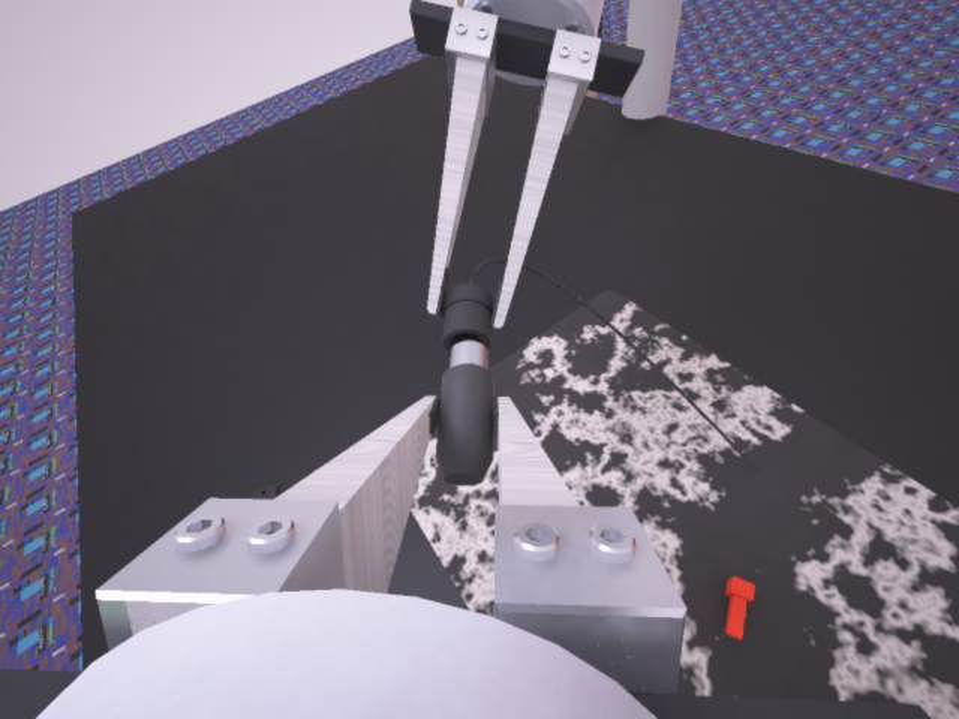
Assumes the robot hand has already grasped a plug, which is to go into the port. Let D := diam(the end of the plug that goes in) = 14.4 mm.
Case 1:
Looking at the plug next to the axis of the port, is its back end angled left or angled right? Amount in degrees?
1° left
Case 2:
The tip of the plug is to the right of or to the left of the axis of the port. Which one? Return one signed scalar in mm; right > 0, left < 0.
+1.4
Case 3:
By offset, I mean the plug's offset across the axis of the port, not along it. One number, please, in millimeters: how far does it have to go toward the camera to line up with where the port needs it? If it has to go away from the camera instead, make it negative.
-7.8 mm
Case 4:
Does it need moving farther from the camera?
Yes.
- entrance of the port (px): (466, 344)
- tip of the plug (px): (470, 347)
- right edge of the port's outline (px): (484, 344)
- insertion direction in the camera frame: [0.01, -0.82, 0.57]
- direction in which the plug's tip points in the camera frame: [0.03, -0.83, 0.56]
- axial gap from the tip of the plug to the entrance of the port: 7.8 mm
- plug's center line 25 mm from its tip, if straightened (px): (468, 404)
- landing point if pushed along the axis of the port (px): (470, 332)
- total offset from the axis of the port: 8.0 mm
